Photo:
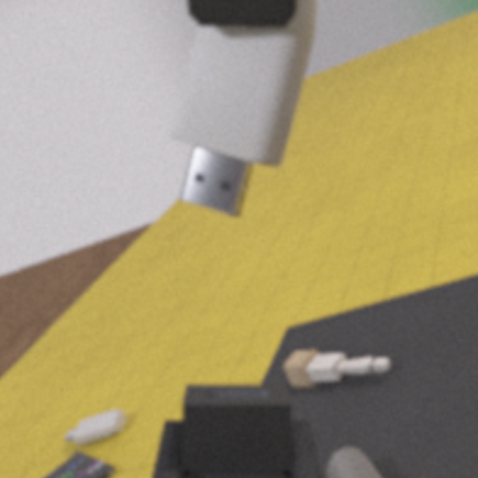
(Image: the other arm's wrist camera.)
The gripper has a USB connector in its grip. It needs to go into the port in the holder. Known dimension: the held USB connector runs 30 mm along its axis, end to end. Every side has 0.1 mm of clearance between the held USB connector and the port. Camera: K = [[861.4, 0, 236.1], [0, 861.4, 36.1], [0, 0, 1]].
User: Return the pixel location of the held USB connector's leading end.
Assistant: [209, 208]
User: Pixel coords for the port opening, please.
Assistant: [236, 393]
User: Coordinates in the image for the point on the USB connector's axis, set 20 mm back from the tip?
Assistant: [250, 52]
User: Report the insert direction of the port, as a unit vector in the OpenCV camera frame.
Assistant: [0.00, 1.00, -0.07]
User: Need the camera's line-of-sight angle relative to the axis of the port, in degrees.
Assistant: 71 degrees
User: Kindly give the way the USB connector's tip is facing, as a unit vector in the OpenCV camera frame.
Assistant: [-0.26, 0.96, -0.10]
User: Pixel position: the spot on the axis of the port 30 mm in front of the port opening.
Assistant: [236, 161]
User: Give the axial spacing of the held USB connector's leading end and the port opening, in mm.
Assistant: 24.9 mm
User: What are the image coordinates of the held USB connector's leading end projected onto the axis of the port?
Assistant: [236, 200]
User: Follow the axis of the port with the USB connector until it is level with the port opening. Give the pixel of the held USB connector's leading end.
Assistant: [208, 416]
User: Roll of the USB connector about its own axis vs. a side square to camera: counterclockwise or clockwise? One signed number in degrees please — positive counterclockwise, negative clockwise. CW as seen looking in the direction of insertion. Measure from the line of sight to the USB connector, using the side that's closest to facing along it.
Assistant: -22
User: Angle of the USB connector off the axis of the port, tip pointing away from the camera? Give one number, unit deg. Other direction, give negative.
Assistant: -2
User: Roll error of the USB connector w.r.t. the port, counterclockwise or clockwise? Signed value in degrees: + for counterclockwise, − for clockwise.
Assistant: -22
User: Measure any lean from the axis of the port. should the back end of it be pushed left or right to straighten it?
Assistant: left
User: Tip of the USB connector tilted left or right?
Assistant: Left
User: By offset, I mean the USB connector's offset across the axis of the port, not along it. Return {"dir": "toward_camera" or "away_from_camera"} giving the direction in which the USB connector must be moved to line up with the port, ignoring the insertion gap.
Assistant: {"dir": "away_from_camera"}
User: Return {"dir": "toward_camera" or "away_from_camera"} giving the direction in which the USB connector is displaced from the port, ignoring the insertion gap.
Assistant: {"dir": "toward_camera"}
